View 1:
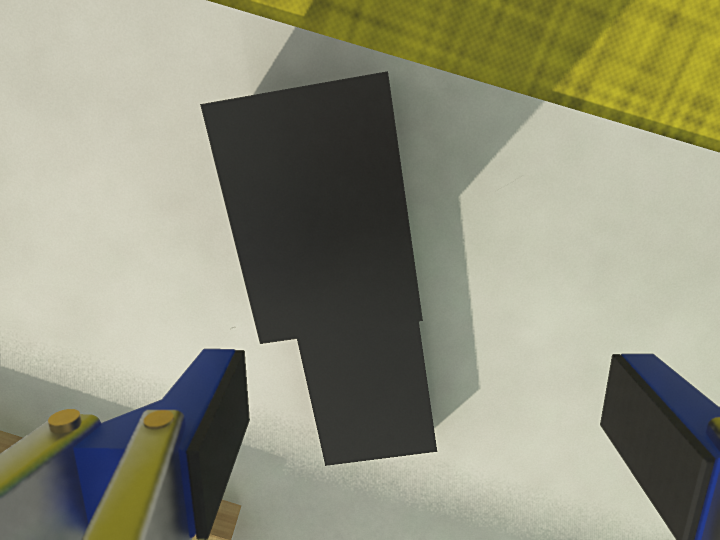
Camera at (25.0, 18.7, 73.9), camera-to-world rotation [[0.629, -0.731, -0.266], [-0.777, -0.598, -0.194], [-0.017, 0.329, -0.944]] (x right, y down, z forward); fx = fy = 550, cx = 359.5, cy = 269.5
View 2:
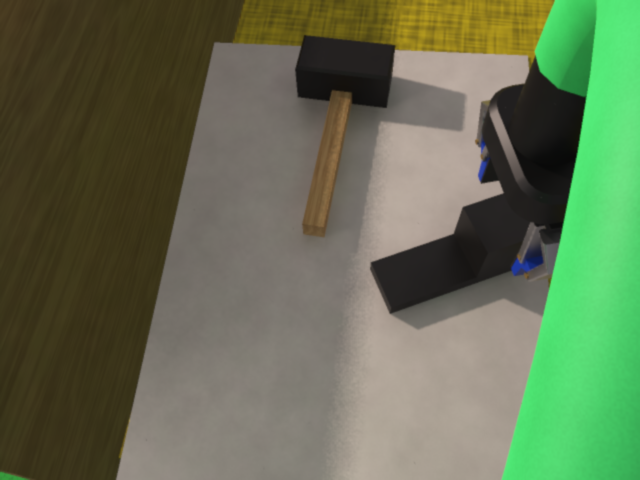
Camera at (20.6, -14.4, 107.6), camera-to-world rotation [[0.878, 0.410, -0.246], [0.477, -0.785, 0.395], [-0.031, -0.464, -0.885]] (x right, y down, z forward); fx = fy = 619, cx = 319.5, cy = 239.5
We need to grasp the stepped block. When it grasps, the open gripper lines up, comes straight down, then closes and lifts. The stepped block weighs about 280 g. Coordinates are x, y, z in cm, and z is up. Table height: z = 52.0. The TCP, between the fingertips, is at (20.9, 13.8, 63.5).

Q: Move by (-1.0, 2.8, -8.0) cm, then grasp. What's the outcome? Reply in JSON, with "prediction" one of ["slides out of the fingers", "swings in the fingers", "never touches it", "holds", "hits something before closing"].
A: {"prediction": "holds"}

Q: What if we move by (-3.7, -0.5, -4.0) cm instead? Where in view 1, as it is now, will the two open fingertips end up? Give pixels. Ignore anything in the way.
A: (218, 405) and (471, 408)

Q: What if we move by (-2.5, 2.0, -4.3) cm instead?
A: (174, 328) and (435, 331)
